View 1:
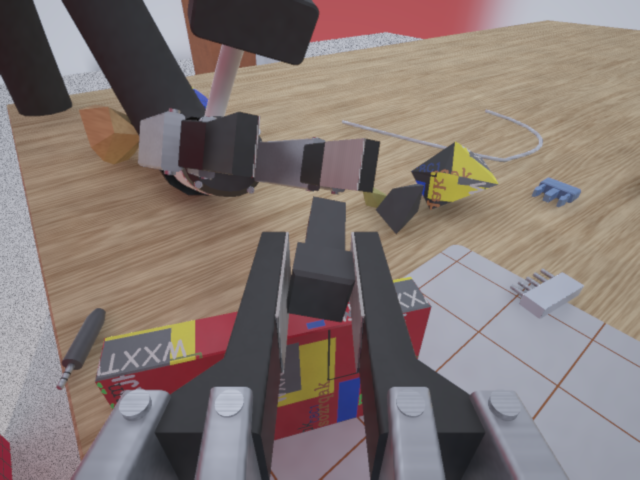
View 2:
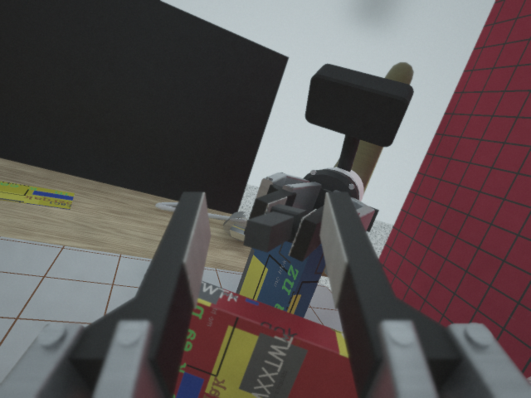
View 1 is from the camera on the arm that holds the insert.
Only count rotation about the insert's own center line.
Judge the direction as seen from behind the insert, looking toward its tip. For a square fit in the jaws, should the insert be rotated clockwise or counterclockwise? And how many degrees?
10 deg counterclockwise
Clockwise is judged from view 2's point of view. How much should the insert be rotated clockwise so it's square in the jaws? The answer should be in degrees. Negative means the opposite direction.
10
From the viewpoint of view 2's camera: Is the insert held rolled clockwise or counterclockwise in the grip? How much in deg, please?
10 deg counterclockwise
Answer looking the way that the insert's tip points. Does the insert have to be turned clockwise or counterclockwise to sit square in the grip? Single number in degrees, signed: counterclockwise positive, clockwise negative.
10
